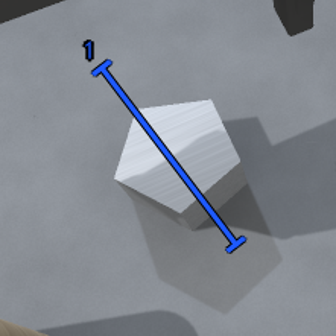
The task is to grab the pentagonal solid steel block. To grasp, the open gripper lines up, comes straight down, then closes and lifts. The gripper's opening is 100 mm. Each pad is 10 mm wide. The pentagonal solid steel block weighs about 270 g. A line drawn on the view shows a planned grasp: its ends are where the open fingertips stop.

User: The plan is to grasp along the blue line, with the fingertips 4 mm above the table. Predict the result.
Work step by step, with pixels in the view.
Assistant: Open fingertips: (101, 67) and (235, 244)
Way in: clear.
The fingers overlap it by 19 mm from their tips.
Width at the pads: 44 mm
Once gripped, the pads press on it head-on.
Weight: about 270 g
Center of mass: (183, 162), 3 mm horizontally from the middle of where it's gripped
The pads can hold that.
Answer: It's held firmly, and lifts cleanly.
